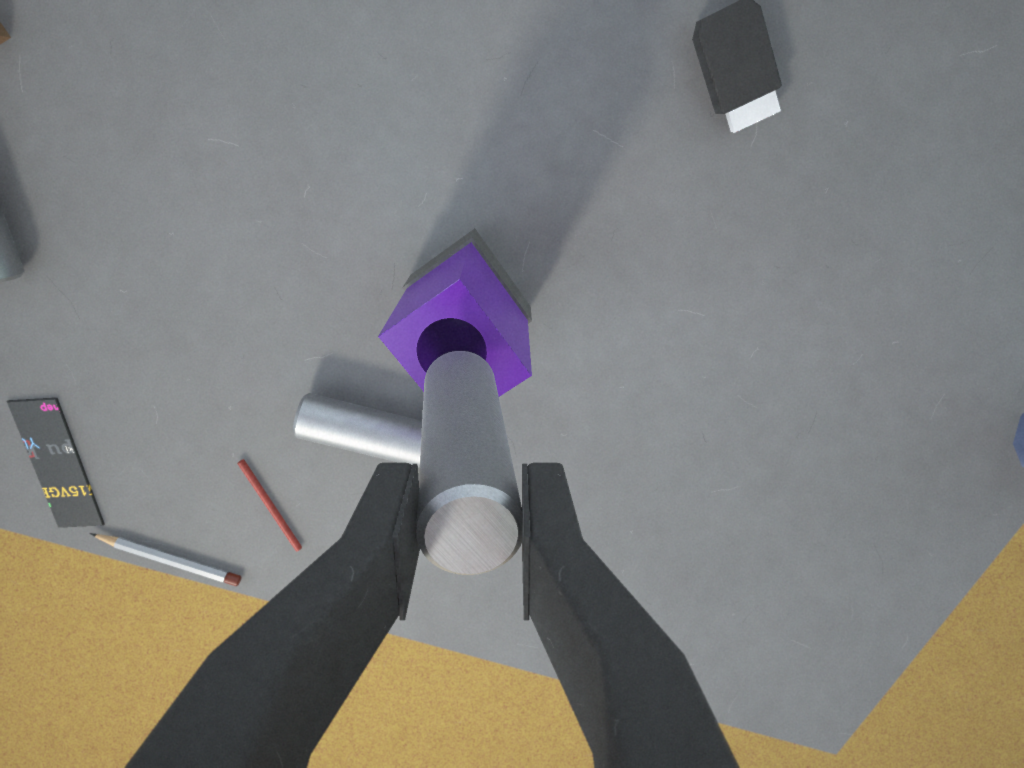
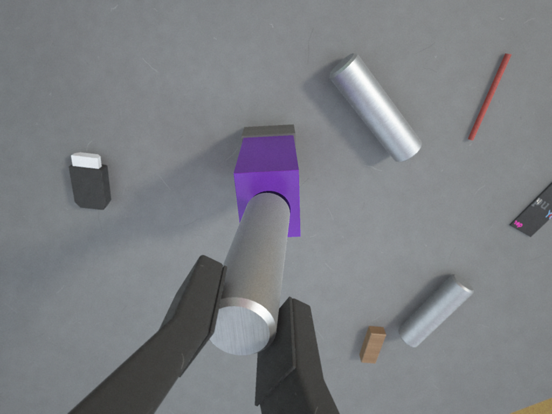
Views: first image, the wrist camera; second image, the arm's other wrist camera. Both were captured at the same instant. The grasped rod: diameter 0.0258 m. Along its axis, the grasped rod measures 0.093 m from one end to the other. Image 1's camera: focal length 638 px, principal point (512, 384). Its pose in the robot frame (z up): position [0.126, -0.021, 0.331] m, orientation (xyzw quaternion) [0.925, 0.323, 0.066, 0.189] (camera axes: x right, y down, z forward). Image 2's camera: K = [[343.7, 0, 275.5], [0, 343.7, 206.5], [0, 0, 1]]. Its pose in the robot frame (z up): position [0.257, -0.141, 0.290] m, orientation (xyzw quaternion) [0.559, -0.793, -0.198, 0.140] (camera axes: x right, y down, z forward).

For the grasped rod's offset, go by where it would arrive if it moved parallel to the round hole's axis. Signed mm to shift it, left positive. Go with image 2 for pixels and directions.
-0.6 mm

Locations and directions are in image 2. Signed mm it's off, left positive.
0.6 mm

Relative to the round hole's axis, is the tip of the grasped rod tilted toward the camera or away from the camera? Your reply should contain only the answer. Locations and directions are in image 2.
Away

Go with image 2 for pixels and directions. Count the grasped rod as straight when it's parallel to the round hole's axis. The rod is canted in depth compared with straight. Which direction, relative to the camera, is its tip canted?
Away from the camera

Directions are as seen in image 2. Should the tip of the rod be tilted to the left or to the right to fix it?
The tip should be tilted to the left.

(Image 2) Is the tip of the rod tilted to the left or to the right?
The tip is tilted to the right.

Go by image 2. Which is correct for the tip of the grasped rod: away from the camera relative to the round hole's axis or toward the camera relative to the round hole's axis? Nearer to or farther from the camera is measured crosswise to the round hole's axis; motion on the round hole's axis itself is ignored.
Toward

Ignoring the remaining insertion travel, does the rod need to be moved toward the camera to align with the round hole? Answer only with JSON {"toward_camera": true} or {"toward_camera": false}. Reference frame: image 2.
{"toward_camera": false}
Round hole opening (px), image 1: (451, 351)
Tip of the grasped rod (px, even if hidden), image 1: (459, 381)
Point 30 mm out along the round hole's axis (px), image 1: (444, 382)
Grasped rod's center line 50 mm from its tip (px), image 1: (464, 447)
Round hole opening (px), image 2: (269, 210)
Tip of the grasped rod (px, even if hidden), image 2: (268, 212)
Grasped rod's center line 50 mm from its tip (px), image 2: (255, 259)
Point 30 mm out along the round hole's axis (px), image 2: (268, 235)
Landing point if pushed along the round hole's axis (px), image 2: (268, 199)
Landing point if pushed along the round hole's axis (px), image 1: (462, 366)
